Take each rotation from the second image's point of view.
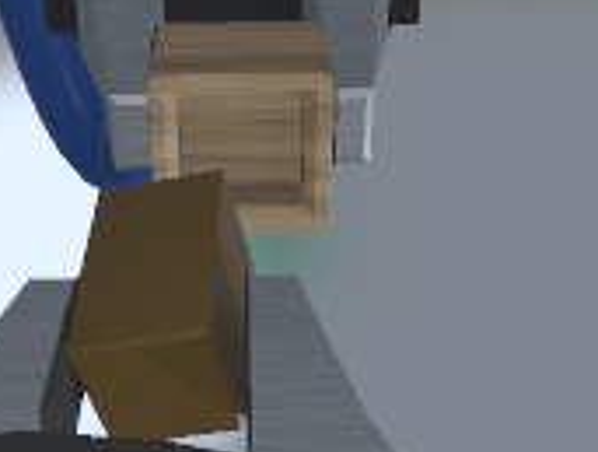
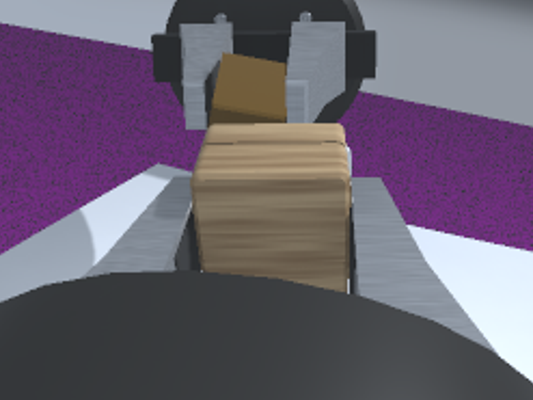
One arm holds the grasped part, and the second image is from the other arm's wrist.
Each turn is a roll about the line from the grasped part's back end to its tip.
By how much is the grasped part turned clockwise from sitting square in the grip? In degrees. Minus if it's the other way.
13
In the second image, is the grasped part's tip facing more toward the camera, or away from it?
Toward
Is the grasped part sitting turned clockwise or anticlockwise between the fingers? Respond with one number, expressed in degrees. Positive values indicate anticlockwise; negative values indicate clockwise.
-13
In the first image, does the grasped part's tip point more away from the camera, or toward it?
Away
